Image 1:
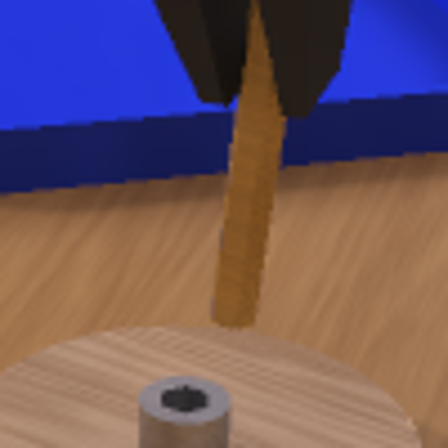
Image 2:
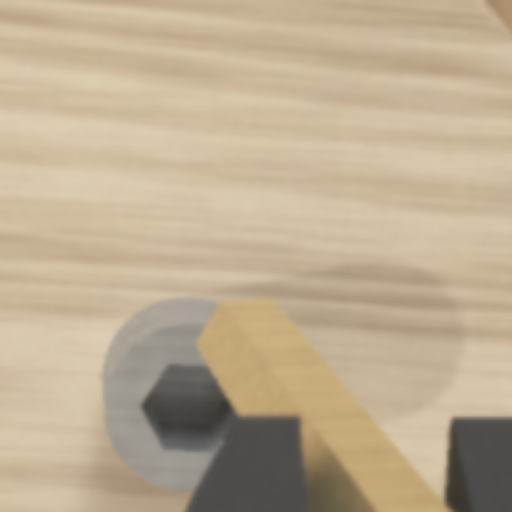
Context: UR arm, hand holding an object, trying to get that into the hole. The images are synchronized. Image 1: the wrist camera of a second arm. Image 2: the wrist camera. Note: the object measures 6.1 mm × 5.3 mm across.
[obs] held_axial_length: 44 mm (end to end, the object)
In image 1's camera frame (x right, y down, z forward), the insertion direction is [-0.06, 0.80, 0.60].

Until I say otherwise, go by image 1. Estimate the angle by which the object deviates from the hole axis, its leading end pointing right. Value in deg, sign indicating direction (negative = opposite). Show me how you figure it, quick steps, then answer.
Leading end at (232, 318)
30 mm back along its center line: (264, 89)
If it were straight, that would be at (244, 81)
The difference has a component of 20.0 px right
At about 8.91 px/mm, that's 20.0 / 8.91 = 2.2 mm
Its rear end leans asin(2.2 / 30) = 4° that way, so its leading end points left
Final answer: -4
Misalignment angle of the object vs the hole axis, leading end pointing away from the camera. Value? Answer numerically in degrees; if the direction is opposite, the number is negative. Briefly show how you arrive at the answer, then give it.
Leading end at (232, 318)
30 mm back along its center line: (264, 89)
If it were straight, that would be at (244, 81)
The difference has a component of 5.5 px towards the camera
At about 3.43 px/mm, that's 5.5 / 3.43 = 1.6 mm
Its rear end leans asin(1.6 / 30) = 3° that way, so its leading end points away from the camera
Final answer: +3
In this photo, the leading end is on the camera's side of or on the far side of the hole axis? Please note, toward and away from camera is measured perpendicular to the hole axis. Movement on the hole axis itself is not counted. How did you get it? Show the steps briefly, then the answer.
Image 1: leading end at (232, 318), hole at (185, 399)
Image 2: leading end at (245, 341), hole at (191, 408)
Let g be the gap along the axis, d the offset away from image 1's camera, and s the offset to the right in image 1
s ≈ 5.2 mm
In image 1 it looks 10.0 mm out along the axis: 0.86 g + 0.51 d - 0.01 s = 10.0
In image 2 it looks -3.3 mm out along the axis: 0.25 g - 0.94 d - 0.23 s = -3.3
Solving: g = 8.9 mm, d = 4.6 mm
Final answer: far side
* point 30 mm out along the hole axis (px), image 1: (194, 170)
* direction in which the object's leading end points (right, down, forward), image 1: [-0.13, 0.76, 0.64]
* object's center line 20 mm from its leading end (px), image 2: (309, 430)
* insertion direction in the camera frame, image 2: [-0.10, -0.27, 0.96]
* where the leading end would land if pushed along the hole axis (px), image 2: (234, 311)
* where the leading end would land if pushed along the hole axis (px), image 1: (228, 382)
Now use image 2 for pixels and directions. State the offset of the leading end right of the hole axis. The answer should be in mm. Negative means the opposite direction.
+2.8
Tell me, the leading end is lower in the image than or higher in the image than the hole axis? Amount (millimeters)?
6.4 mm higher
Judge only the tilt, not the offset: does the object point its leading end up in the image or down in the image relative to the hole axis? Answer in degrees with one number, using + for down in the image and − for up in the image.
-1
